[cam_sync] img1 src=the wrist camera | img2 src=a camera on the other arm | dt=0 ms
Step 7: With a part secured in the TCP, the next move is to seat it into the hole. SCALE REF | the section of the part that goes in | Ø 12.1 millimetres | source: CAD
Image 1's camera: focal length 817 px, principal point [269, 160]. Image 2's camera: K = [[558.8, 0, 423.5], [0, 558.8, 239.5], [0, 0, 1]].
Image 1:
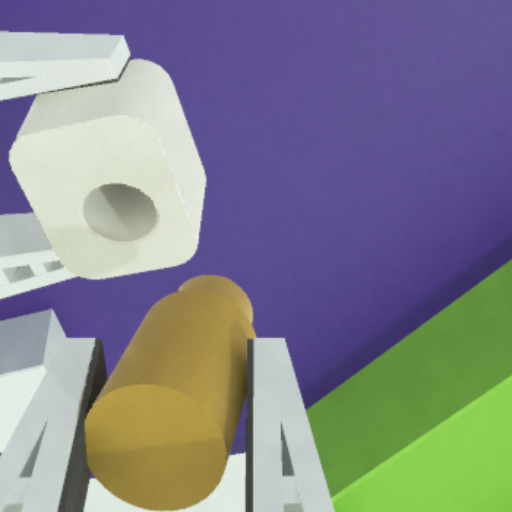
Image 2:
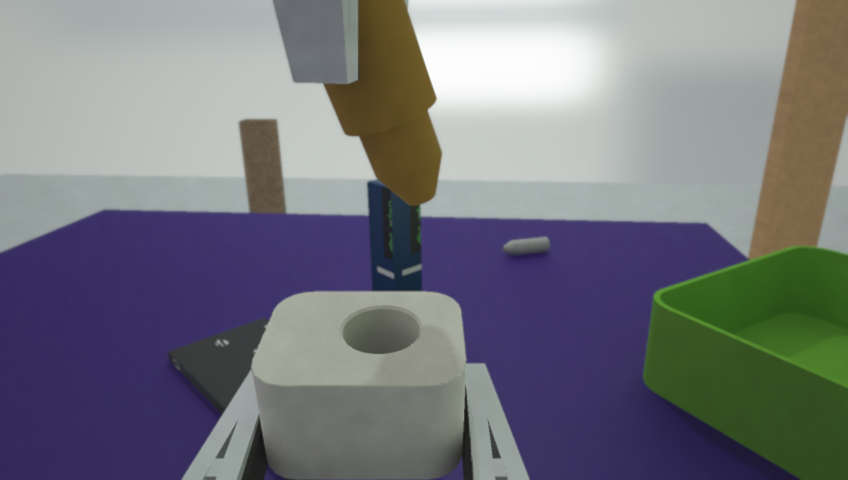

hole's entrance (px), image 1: [119, 215]
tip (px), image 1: [220, 292]
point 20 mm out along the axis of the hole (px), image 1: [96, 300]
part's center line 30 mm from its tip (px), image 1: [172, 405]
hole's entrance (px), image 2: [381, 328]
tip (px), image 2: [421, 197]
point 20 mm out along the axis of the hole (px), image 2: [376, 213]
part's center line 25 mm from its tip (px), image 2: [368, 58]
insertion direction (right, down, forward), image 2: [0.00, 0.90, 0.44]
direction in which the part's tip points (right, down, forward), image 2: [0.32, 0.83, 0.46]
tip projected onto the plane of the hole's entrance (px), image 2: [421, 275]
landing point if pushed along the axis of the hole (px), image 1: [226, 226]
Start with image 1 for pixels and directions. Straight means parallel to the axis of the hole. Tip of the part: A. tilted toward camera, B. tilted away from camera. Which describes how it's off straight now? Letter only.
B
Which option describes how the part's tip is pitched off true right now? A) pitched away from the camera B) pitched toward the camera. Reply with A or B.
A
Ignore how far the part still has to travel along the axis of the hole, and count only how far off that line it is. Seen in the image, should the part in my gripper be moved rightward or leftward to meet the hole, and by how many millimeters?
Leftward, 17.9 mm
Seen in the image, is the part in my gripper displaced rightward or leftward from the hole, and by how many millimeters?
Rightward, 17.9 mm
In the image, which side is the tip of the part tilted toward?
Right
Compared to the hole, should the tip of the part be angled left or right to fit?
Left.
